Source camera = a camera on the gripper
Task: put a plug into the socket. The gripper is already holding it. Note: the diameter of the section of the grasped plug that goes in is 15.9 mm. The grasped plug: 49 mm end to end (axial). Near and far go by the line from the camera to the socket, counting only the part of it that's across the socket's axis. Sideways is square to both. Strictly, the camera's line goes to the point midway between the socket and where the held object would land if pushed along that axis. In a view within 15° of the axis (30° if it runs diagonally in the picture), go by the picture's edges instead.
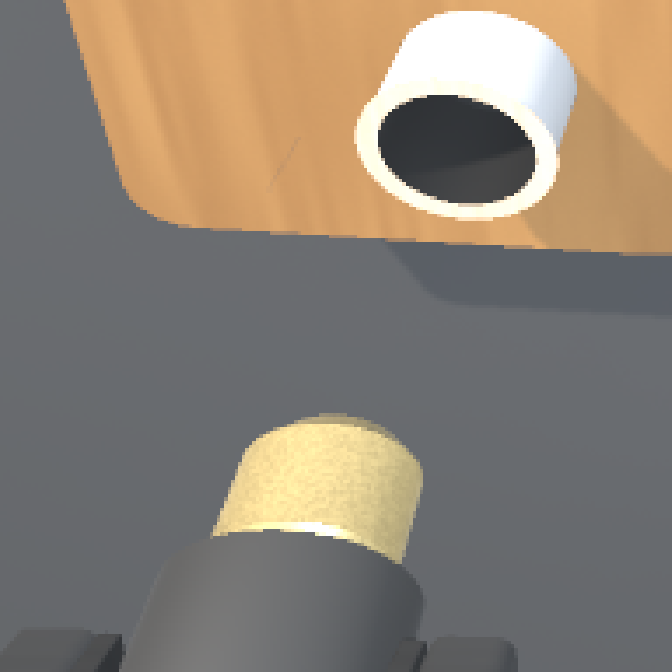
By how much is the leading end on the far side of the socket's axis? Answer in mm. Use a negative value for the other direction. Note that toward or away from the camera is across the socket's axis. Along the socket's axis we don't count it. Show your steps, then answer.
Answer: Leading end at (341, 449), socket at (457, 150)
Gap along the axis ≈ 26.6 mm
Pushed straight in, it lands at (430, 230)
Its miss has a component of 84.1 px away from the camera
Scale that way ≈ 6.43 px/mm
Offset = 84.1 / 6.43 = 13.1 mm
Answer: 13.1

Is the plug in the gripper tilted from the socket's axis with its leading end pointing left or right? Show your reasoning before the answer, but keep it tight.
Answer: Leading end at (341, 449)
10 mm back along its center line: (307, 553)
If it were straight, that would be at (300, 551)
The difference has a component of 7.5 px right
At about 11.87 px/mm, that's 7.5 / 11.87 = 0.6 mm
Its rear end leans asin(0.6 / 10) = 3° that way, so its leading end points left
Answer: left
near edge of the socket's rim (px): (478, 99)
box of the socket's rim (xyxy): [377, 93, 536, 204]
